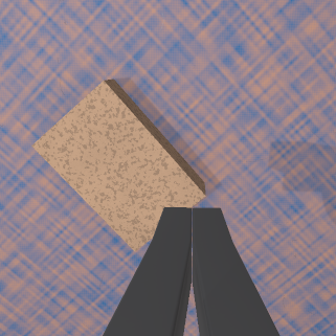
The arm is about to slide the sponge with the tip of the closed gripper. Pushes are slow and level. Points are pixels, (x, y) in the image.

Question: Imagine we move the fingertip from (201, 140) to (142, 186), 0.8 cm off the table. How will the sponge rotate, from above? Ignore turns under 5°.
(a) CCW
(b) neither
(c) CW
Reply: c
